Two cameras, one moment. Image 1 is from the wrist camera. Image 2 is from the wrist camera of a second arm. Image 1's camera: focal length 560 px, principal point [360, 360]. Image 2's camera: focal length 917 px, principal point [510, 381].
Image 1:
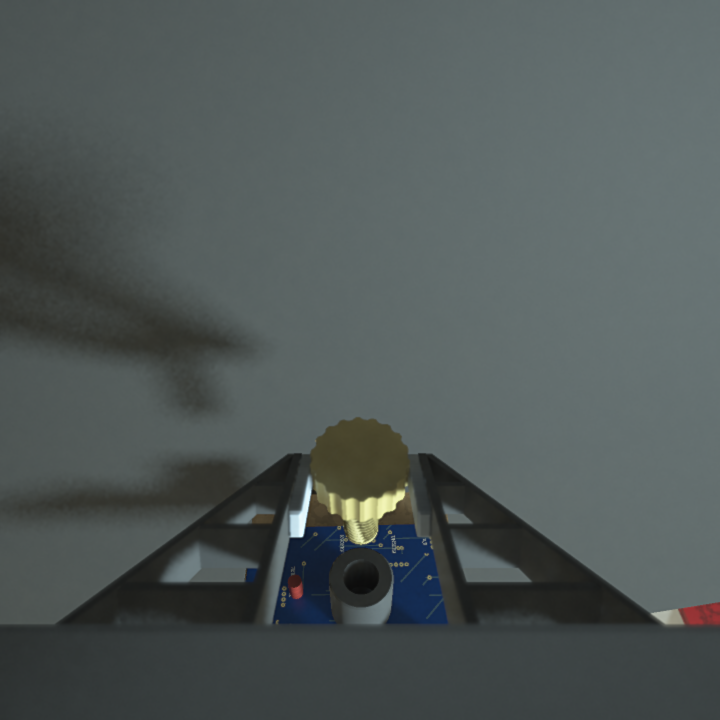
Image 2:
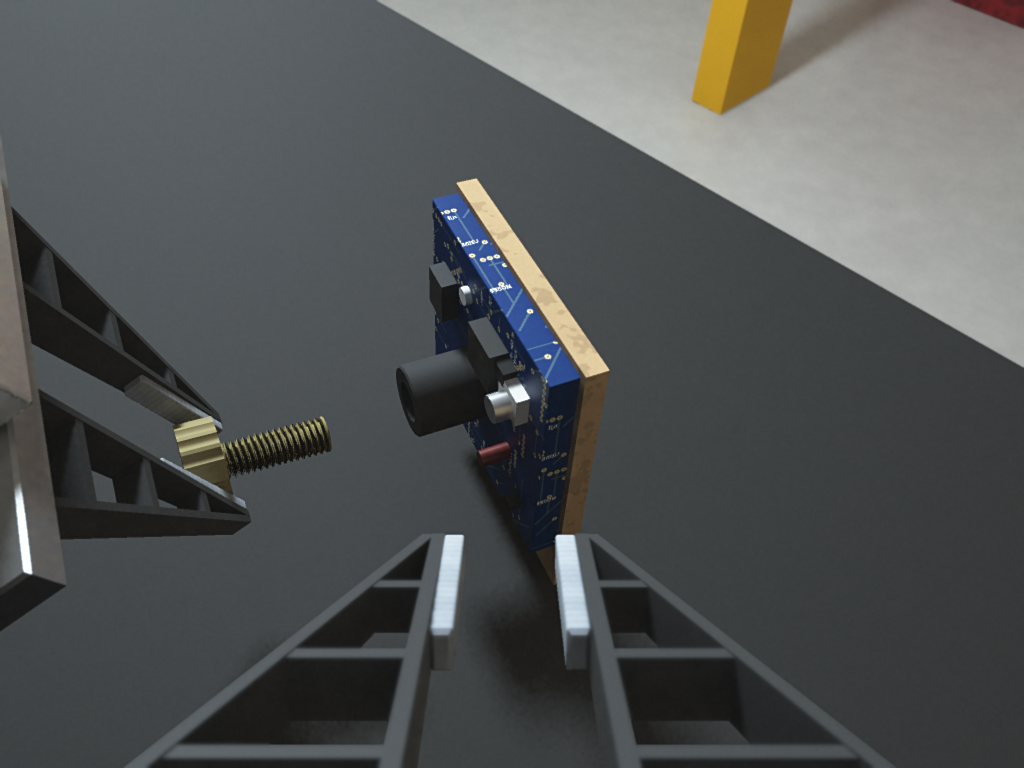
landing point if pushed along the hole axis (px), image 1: [360, 566]
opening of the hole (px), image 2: [407, 401]
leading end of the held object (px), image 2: [326, 433]
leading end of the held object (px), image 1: [360, 528]
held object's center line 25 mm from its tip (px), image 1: [359, 469]
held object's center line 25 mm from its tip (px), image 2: [206, 465]
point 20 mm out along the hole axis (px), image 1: [361, 535]
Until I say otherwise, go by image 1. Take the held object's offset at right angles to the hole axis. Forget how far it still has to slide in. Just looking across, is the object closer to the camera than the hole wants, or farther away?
farther away
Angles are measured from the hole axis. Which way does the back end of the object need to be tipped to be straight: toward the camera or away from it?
The back end needs to be tipped away from the camera.
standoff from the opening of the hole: 18.2 mm
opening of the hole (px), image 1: [361, 576]
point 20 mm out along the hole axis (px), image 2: [317, 428]
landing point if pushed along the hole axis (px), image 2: [408, 409]
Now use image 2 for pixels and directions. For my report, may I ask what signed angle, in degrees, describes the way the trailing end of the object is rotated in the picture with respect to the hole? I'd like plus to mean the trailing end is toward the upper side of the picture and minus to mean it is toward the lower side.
+2°
